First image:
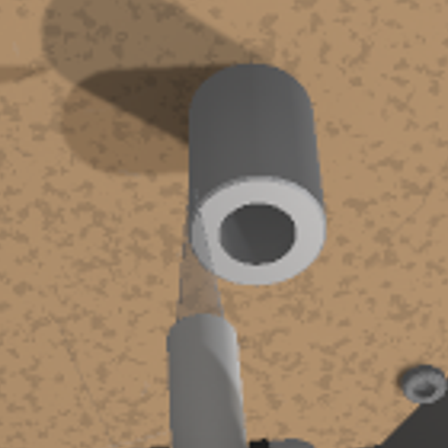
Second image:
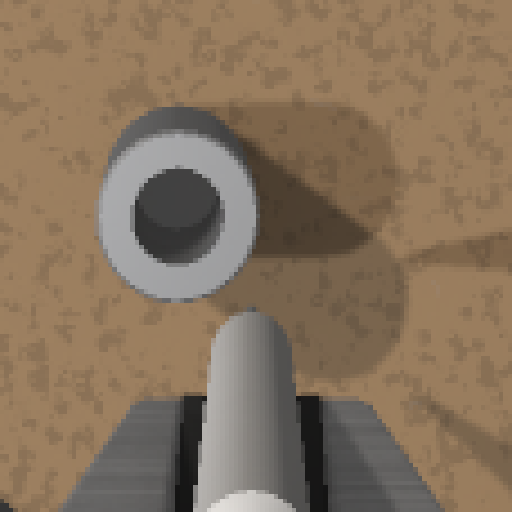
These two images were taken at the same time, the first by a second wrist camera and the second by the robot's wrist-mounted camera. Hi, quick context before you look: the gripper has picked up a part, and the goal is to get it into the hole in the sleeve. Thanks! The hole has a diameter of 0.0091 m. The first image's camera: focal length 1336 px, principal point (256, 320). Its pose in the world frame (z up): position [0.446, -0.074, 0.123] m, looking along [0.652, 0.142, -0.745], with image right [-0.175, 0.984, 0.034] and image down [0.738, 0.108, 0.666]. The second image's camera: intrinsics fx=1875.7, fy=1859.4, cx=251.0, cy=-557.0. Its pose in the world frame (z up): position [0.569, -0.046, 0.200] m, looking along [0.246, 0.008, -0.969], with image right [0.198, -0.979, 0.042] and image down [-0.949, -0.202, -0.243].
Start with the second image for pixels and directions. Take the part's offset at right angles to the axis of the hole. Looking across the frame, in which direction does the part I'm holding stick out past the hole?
To the right.

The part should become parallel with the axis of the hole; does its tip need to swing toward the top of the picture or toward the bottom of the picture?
Up

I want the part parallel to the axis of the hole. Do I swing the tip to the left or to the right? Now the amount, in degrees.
2° left

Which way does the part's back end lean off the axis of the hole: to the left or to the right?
Left

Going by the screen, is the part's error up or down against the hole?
The error is down on the screen.
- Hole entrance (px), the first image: (257, 234)
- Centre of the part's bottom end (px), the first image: (191, 192)
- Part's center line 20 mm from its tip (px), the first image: (200, 317)
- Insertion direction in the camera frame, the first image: [-0.03, -0.67, 0.74]
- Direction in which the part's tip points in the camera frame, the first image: [-0.08, -0.69, 0.72]
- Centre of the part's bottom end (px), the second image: (251, 310)
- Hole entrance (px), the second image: (177, 216)
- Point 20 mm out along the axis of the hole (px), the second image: (178, 251)
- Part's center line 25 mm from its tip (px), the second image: (251, 359)
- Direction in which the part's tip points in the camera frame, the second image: [0.00, 0.28, 0.96]
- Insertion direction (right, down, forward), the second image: [-0.04, 0.24, 0.97]
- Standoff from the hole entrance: 2.5 mm
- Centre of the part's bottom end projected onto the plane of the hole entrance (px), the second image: (250, 305)
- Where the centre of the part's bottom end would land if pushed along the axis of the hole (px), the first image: (192, 179)

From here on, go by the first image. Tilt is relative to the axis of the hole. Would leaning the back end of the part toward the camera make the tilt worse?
No

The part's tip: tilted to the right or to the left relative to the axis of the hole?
Left

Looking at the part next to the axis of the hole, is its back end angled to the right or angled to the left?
Right
